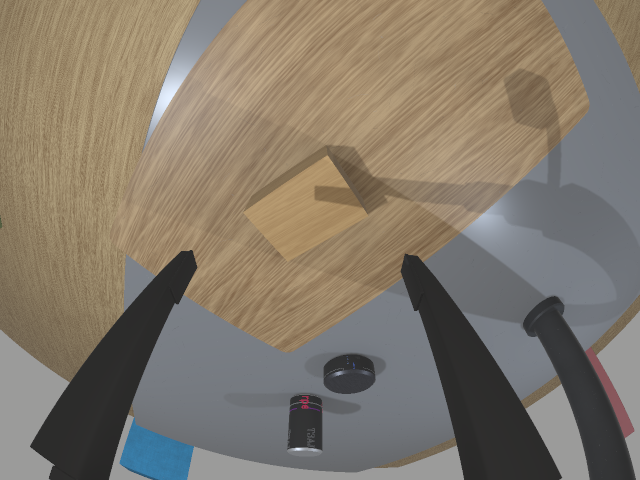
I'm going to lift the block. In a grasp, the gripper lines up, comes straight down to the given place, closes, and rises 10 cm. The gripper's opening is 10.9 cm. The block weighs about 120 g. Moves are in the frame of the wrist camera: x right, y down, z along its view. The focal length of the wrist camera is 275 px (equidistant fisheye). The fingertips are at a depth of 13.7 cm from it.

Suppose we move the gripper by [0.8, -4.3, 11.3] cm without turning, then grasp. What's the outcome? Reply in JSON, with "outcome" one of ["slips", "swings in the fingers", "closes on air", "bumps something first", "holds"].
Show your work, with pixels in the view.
Open fingertips: [256, 204] and [373, 206]
Their height above the table: 1.6 cm
Way in: a finger hits the block at [251, 219].
Answer: {"outcome": "bumps something first"}
